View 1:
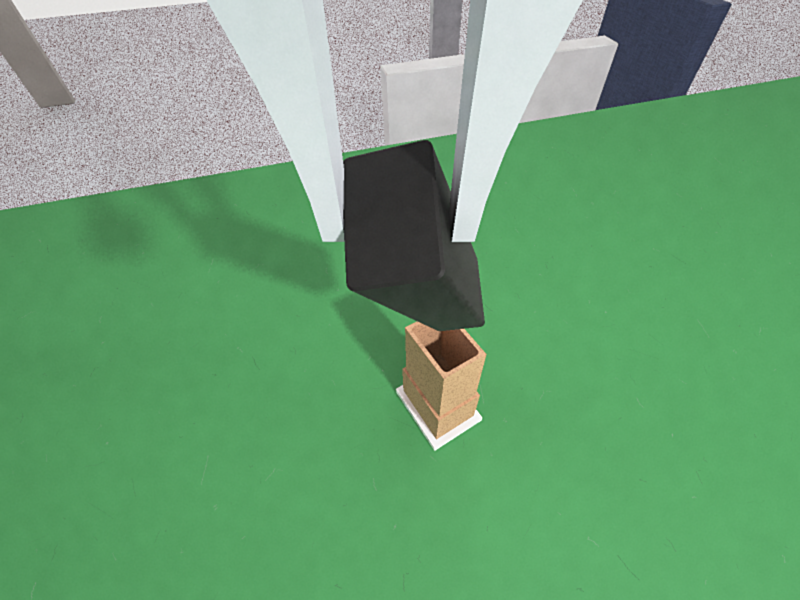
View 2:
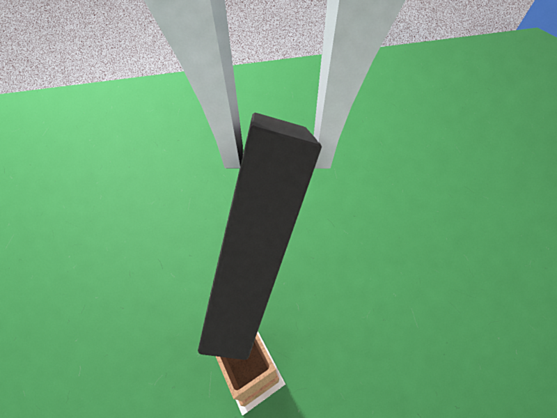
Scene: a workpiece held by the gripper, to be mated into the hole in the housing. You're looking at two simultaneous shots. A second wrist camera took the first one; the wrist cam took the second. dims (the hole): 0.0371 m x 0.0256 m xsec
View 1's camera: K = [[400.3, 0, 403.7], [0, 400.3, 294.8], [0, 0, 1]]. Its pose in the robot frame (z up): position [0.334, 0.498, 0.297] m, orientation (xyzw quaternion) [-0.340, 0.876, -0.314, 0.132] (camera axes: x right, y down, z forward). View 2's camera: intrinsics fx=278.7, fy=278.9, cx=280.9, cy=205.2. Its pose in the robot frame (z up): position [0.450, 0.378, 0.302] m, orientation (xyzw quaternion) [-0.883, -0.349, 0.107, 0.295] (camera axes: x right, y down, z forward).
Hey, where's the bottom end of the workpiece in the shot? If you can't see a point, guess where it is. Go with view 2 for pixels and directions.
(226, 327)
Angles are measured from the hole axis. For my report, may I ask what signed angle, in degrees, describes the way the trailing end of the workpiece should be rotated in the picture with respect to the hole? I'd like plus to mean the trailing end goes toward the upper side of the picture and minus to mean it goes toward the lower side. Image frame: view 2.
-28°
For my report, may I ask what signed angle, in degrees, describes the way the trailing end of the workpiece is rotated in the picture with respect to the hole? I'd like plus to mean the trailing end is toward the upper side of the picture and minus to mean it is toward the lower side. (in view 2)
+28°
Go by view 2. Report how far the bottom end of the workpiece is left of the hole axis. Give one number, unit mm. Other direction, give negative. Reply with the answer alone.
2.7
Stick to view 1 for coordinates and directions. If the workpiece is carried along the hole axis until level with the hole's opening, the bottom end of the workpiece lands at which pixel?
(449, 346)
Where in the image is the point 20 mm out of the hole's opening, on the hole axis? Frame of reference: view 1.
(446, 321)
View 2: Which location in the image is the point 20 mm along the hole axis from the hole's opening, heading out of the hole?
(237, 346)
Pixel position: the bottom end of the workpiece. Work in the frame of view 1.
(456, 293)
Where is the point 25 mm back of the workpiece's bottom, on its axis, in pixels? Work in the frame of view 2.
(236, 292)
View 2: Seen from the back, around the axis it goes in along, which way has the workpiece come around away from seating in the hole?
Clockwise
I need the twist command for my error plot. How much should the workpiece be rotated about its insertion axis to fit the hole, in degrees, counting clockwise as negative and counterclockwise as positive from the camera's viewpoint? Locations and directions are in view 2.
32°
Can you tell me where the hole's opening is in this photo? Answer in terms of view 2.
(240, 352)
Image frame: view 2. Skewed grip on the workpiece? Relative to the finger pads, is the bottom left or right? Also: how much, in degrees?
16° left
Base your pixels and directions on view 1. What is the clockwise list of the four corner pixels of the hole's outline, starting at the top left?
(410, 328), (444, 311), (480, 353), (445, 373)
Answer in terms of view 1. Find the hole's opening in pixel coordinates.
(444, 340)
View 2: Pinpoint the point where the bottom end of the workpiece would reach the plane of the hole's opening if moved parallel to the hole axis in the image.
(237, 345)
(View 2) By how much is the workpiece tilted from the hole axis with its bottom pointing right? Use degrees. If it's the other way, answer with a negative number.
-15
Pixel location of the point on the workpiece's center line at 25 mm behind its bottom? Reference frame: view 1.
(447, 283)
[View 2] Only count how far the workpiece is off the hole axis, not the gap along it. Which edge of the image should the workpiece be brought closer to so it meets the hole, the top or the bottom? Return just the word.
bottom
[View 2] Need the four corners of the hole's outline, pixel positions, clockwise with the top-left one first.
(211, 337), (244, 317), (270, 367), (235, 392)
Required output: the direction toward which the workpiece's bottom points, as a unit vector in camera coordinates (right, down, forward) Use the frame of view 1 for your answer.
[0.28, 0.18, 0.94]
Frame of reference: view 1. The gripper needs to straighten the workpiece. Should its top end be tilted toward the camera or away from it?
away
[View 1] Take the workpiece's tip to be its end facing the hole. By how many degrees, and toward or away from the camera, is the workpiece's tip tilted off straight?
31 degrees, away from the camera.
